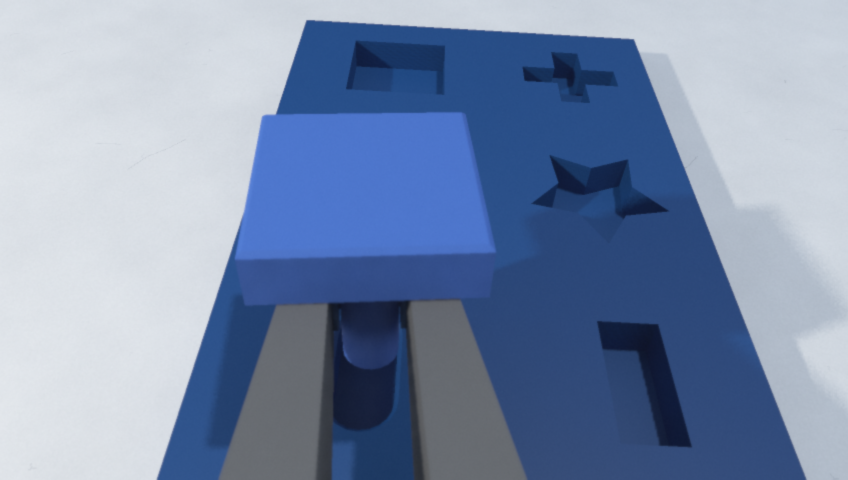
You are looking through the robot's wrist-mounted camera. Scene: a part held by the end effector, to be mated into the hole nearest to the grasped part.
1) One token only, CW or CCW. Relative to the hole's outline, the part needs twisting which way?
CW
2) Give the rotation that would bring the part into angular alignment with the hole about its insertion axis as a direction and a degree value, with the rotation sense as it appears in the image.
clockwise 6 deg
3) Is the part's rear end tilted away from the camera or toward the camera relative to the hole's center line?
away
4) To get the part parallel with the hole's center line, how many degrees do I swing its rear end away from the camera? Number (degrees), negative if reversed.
-2
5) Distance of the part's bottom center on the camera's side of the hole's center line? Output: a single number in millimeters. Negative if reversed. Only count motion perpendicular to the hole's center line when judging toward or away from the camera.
-1
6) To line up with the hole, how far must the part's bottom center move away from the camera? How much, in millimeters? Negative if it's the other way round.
-1
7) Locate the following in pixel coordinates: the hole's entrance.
(365, 365)
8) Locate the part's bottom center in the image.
(370, 317)
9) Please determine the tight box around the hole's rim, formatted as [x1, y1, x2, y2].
[328, 311, 398, 426]
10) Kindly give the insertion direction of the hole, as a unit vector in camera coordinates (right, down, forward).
[-0.05, 0.71, 0.71]
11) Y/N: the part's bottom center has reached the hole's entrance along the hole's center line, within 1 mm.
no
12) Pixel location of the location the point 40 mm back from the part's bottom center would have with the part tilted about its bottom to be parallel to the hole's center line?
(368, 178)
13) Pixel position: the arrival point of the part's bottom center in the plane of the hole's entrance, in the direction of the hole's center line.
(371, 362)
